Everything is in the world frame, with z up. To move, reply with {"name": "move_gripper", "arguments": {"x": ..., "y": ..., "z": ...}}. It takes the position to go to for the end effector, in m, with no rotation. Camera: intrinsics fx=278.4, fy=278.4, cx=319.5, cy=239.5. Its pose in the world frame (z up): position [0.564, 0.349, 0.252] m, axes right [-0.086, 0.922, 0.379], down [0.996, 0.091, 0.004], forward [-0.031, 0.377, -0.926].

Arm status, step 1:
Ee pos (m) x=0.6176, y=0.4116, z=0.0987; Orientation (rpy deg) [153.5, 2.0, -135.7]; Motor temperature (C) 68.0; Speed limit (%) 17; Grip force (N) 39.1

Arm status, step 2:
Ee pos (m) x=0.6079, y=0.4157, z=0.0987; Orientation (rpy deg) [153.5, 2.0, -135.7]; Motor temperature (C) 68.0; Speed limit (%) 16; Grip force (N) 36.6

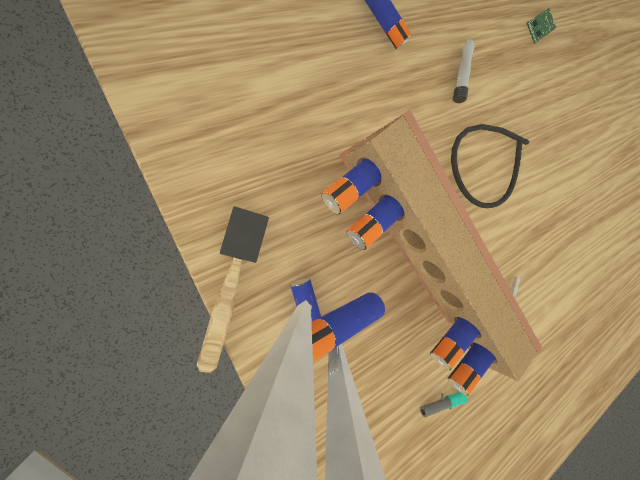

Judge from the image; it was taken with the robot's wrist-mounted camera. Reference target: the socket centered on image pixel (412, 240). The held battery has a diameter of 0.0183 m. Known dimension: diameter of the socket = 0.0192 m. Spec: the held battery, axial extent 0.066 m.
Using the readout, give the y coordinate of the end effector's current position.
0.4157
